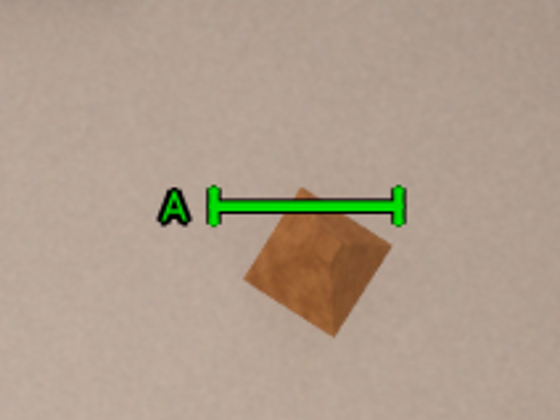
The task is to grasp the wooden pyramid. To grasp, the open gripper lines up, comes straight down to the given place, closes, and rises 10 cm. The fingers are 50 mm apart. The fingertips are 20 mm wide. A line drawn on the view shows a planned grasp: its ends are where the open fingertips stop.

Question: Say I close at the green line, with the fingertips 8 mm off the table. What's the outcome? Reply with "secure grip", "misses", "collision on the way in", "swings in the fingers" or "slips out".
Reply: slips out
